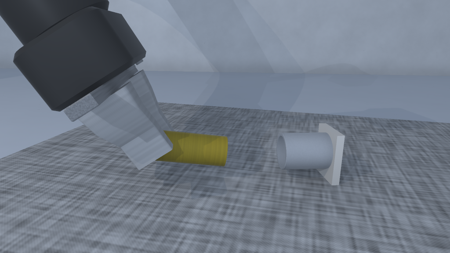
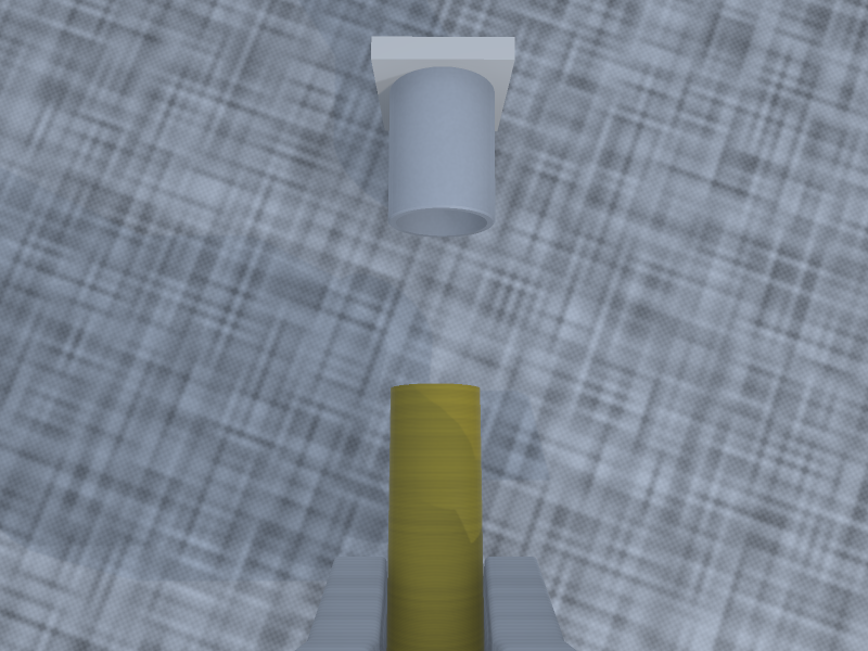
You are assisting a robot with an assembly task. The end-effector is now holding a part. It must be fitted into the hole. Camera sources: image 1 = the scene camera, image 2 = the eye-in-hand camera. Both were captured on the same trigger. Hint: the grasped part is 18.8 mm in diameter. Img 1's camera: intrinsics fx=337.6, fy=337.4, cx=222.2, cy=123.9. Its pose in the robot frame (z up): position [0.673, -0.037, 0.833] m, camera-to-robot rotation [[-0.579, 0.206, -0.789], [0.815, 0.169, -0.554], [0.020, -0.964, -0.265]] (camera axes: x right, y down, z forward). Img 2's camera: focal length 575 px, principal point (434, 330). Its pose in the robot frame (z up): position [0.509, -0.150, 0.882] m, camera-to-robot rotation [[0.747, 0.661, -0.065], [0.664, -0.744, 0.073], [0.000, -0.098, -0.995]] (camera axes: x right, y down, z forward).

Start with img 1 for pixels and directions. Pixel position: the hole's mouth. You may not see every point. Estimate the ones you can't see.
(281, 151)
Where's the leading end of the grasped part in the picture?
(225, 151)
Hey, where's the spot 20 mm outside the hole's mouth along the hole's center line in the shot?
(249, 151)
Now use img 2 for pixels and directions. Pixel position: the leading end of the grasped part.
(435, 388)
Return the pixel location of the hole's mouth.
(441, 223)
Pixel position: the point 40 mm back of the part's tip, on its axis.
(435, 593)
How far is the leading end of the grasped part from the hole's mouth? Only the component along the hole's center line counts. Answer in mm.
35.5 mm
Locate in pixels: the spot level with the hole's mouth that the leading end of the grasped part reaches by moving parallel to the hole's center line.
(436, 223)
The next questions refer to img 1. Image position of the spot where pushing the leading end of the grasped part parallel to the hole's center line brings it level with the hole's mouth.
(280, 150)
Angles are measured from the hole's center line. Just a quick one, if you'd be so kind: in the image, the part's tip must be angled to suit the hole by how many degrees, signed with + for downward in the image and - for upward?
-6.2°
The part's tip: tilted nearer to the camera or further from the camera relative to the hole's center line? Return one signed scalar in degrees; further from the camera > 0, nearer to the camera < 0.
2.6
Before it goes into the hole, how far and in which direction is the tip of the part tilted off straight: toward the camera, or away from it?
2.6° away from the camera
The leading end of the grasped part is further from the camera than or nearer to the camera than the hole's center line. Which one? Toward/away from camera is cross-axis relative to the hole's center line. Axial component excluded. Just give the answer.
further
